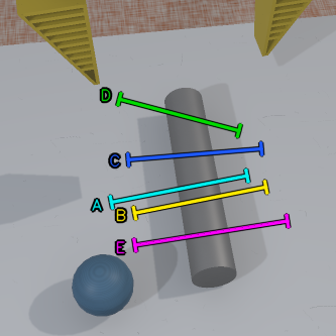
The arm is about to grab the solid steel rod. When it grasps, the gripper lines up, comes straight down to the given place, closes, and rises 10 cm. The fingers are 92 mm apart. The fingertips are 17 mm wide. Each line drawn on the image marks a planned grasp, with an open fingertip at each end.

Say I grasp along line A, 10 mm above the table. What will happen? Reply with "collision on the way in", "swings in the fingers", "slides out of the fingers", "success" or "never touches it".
success
